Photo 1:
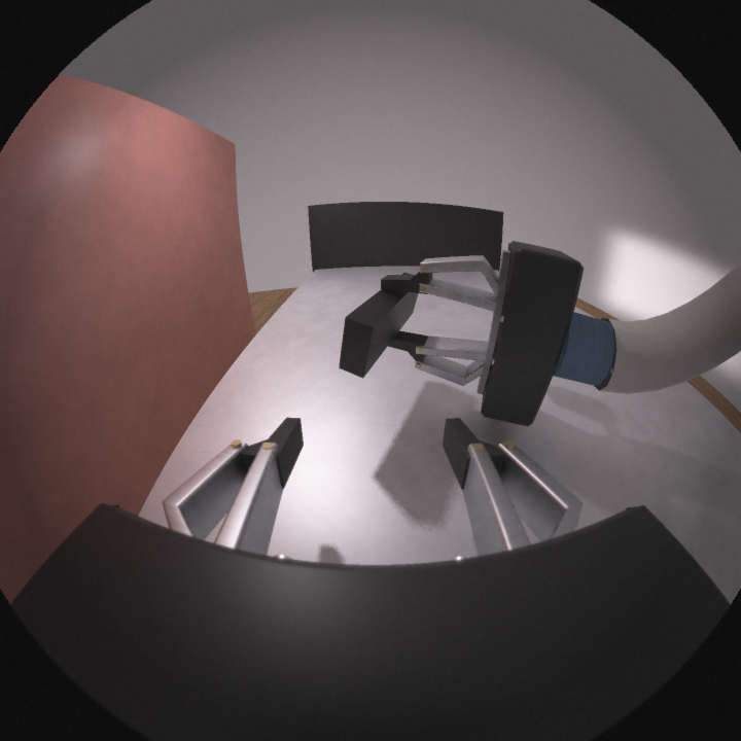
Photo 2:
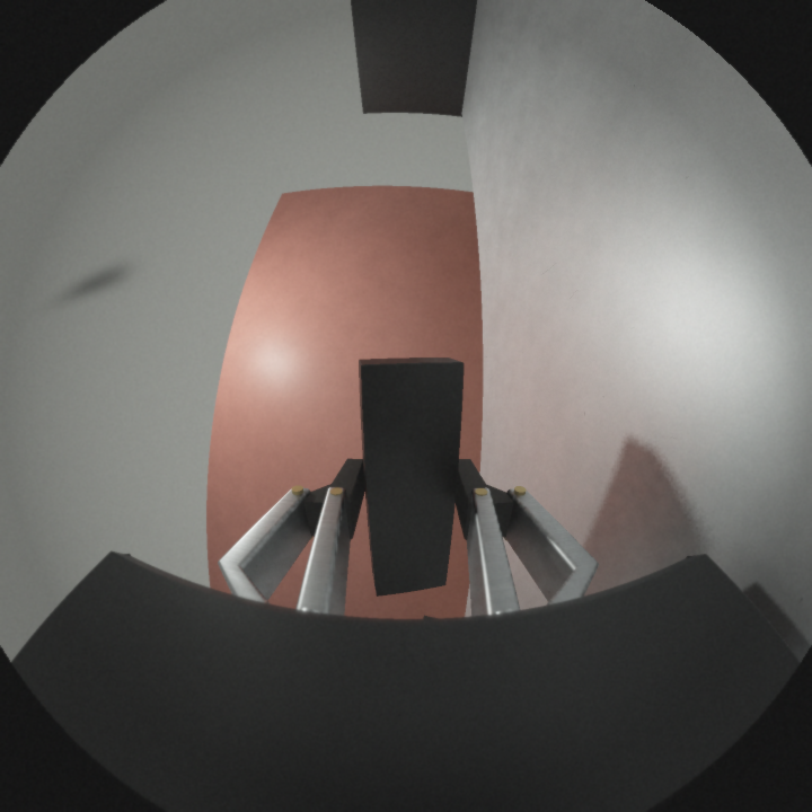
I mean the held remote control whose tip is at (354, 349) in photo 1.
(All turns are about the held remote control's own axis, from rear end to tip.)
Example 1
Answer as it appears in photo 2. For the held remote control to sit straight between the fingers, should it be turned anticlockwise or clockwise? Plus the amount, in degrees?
Clockwise, 12°
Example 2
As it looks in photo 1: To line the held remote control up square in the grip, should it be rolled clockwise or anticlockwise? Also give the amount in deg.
Anticlockwise, 12°
